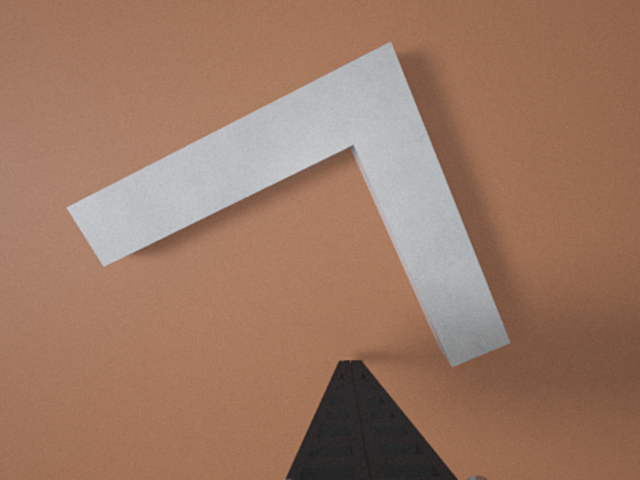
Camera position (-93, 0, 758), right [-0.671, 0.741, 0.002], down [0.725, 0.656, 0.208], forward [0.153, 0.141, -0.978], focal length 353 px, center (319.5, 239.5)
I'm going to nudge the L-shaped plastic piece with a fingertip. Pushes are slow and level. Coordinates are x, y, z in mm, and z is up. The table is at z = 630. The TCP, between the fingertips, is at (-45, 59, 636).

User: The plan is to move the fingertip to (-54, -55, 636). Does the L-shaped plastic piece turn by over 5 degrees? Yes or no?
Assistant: Yes
